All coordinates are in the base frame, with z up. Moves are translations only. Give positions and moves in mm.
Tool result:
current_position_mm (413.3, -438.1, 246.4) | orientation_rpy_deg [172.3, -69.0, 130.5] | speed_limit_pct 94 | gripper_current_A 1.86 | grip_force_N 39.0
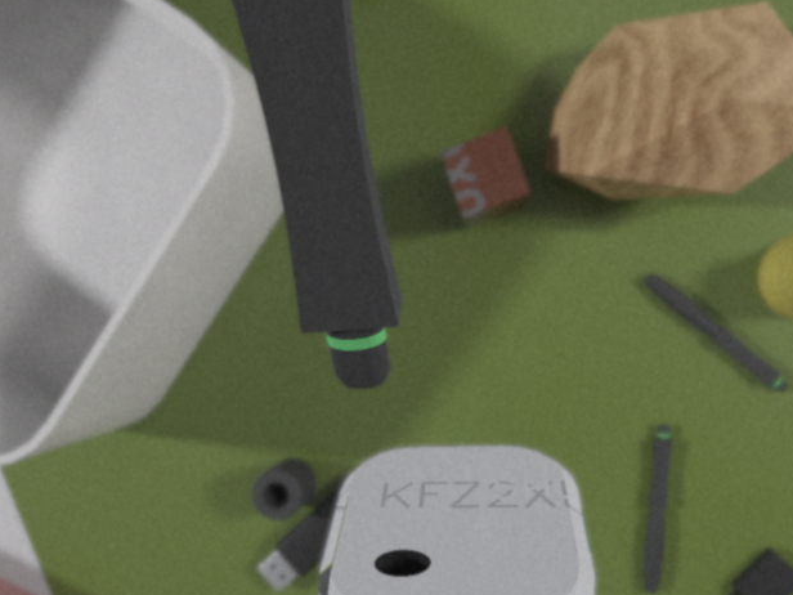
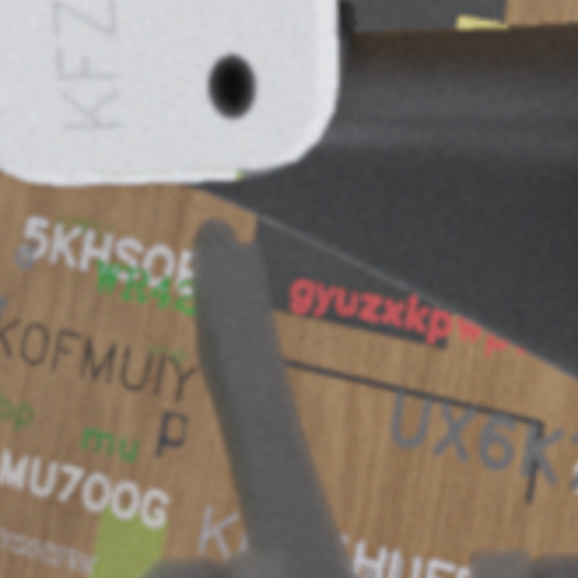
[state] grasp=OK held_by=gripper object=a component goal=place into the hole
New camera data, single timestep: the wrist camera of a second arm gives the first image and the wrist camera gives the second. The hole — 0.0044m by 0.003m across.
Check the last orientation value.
[172.3, -69.0, 130.5]
